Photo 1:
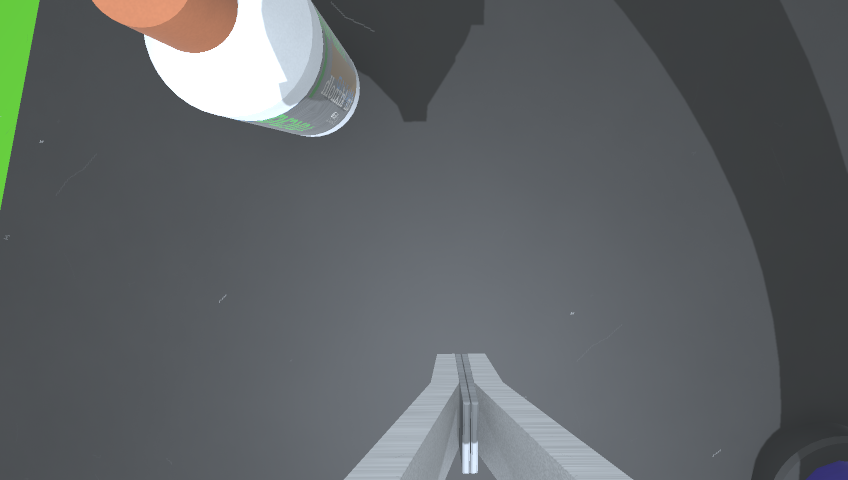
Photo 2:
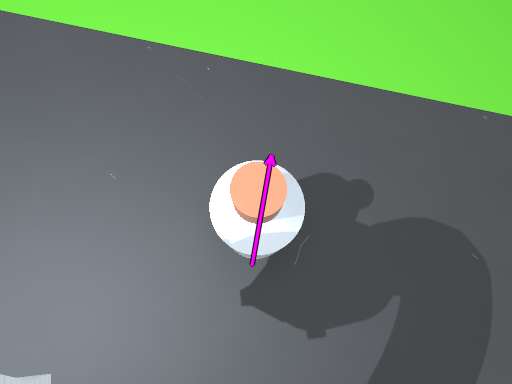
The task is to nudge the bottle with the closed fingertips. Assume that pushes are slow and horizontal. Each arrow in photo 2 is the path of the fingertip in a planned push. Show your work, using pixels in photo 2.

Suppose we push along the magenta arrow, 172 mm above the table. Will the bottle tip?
Center of mass: [256, 217]
Path: [252, 264] to [271, 156]
The push is 172 mm up, and the edge of the base is 30 mm past the center of mass.
Tipping takes table friction over about 0.2, and most tables have more.
Answer: Yes.
